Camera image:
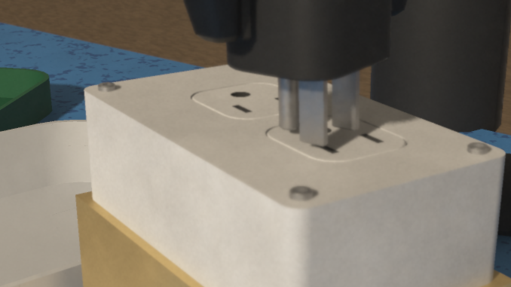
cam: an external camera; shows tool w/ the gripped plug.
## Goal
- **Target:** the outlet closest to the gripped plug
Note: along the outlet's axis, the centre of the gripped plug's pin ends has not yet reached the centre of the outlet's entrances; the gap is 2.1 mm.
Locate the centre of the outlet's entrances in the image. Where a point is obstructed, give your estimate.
(335, 137)
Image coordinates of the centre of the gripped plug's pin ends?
(310, 132)
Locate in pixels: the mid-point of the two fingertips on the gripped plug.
(306, 26)
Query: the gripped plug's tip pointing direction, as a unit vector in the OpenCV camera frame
[0.01, 0.93, 0.38]
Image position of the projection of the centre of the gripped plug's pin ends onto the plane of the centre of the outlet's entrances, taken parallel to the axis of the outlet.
(310, 140)
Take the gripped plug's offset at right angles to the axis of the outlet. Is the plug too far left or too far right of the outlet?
left
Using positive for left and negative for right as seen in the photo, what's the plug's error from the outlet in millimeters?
+5.6 mm
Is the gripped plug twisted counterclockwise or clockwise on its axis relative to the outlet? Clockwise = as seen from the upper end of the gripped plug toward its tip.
Counterclockwise
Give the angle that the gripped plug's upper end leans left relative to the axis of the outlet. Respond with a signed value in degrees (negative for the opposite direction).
+2
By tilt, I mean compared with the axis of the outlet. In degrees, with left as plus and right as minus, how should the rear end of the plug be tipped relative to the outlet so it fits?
-2°
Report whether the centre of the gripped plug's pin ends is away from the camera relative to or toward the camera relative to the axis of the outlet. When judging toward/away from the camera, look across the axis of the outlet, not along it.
Toward
